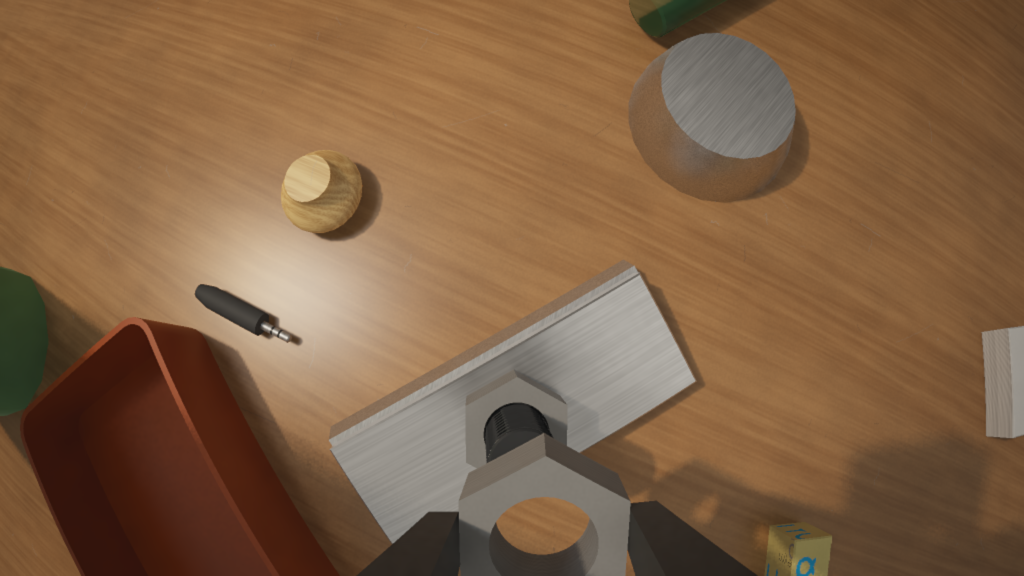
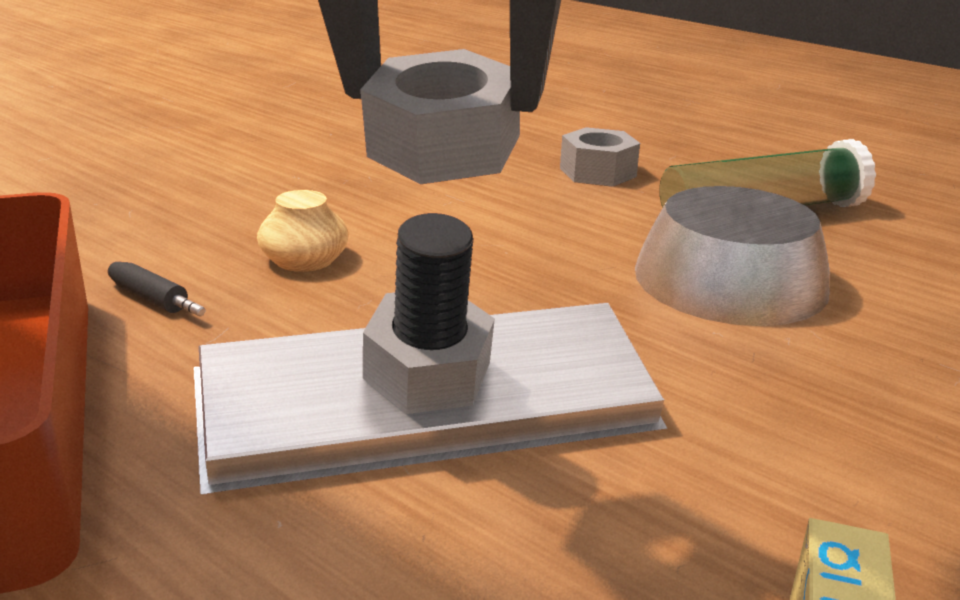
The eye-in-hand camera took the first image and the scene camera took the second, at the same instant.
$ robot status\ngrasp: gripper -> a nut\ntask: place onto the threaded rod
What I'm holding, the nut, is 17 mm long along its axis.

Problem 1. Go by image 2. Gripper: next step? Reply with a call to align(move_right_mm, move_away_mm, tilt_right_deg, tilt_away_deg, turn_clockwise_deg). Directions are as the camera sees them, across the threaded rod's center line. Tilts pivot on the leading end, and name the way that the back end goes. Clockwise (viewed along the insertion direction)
align(-0.9, 3.4, 5, -2, 0)
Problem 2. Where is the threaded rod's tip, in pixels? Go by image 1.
[524, 464]
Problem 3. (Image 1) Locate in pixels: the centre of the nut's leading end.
[542, 513]
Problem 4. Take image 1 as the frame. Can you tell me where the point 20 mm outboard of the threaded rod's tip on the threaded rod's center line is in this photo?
[531, 490]
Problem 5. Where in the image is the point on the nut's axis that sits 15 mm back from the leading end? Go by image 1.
[543, 542]
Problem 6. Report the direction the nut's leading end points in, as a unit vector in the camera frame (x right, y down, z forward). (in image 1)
[0.04, 0.00, 1.00]
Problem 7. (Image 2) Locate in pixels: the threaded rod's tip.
[435, 232]
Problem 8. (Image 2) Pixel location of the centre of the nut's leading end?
[444, 147]
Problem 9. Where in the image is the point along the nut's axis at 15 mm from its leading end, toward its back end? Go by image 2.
[442, 88]
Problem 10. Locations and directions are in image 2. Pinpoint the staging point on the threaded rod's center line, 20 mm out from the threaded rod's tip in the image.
[439, 163]
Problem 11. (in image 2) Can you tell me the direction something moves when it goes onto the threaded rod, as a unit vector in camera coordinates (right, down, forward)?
[-0.08, 0.79, 0.61]
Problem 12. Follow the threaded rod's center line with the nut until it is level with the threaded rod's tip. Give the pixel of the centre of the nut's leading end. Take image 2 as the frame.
[438, 240]
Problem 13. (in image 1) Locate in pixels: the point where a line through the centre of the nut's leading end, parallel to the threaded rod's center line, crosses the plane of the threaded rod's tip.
[531, 474]
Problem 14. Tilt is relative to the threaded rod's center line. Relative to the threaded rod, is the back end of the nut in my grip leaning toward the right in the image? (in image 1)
No
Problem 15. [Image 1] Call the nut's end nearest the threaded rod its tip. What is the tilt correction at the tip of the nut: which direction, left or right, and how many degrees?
Left, 5°
